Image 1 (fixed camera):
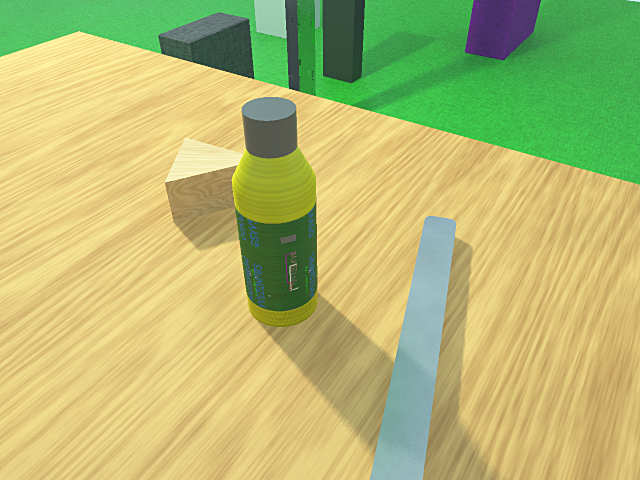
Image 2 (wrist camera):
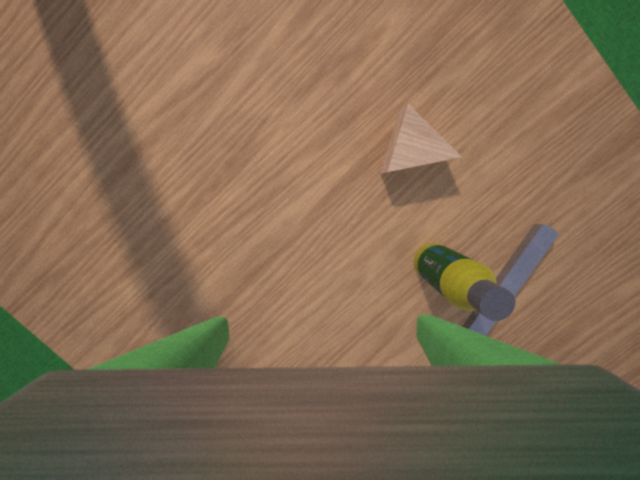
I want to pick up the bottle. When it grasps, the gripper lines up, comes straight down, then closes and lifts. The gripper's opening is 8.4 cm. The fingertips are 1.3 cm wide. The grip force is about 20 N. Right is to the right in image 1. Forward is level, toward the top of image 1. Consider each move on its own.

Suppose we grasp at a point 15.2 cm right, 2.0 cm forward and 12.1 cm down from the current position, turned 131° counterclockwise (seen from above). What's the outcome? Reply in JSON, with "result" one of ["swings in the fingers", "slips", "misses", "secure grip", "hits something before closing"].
{"result": "slips"}

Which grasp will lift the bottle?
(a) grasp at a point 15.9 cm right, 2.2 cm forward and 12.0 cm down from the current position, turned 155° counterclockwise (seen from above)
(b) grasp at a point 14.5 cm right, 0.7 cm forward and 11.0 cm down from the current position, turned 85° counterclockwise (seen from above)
(b)

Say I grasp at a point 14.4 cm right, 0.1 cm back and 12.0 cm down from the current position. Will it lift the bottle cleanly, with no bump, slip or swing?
Yes.

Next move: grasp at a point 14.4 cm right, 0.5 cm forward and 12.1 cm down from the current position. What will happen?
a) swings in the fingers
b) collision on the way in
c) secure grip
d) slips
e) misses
c

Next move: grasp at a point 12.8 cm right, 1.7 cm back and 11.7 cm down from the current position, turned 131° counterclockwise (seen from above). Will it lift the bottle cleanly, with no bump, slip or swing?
No.

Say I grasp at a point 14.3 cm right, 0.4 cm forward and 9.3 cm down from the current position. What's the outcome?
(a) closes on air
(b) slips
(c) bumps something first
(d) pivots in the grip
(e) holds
a
